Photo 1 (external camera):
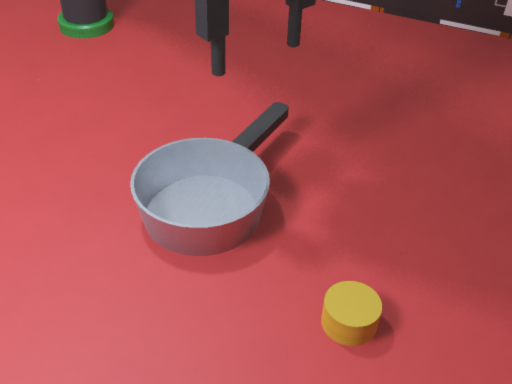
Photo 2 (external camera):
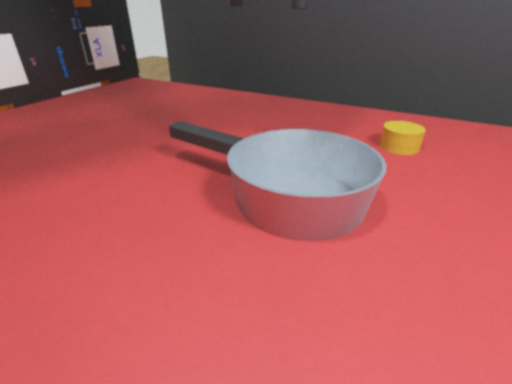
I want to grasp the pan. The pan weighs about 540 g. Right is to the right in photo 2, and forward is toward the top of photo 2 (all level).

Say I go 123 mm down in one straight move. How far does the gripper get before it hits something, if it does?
All the way
